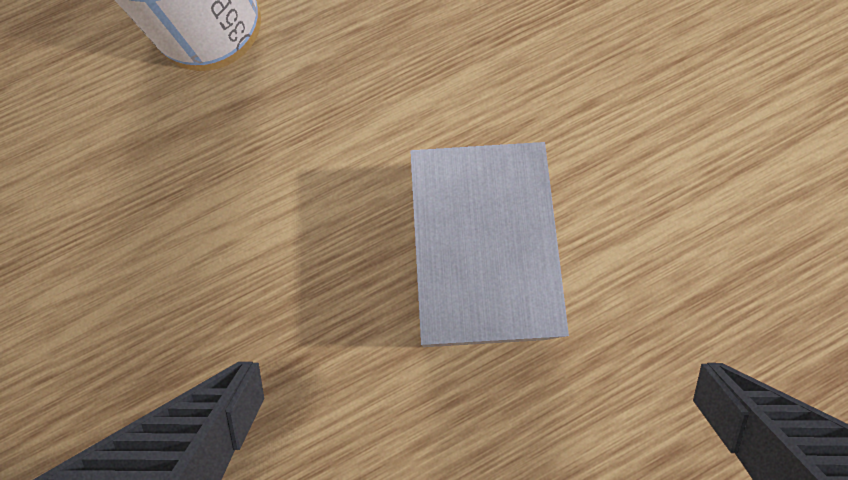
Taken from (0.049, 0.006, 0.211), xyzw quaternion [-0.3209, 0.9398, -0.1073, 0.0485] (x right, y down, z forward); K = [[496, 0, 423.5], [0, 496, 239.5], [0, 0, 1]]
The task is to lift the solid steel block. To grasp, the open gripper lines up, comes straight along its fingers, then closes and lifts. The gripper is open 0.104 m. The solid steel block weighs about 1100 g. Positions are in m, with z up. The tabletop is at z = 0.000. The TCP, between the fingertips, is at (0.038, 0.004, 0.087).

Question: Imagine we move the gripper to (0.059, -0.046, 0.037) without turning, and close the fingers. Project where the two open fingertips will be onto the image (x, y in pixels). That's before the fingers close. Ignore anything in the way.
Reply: (359, 227) and (647, 226)

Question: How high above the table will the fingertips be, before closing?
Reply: 0.037 m

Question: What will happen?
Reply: It's held firmly, and lifts cleanly.

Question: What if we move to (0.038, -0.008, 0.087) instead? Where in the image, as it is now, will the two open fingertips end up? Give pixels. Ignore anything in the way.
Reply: (295, 340) and (723, 341)

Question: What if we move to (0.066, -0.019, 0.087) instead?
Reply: (244, 238) and (648, 237)

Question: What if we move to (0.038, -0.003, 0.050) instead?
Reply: (317, 356) and (646, 357)

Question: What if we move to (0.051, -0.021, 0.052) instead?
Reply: (321, 287) and (644, 287)
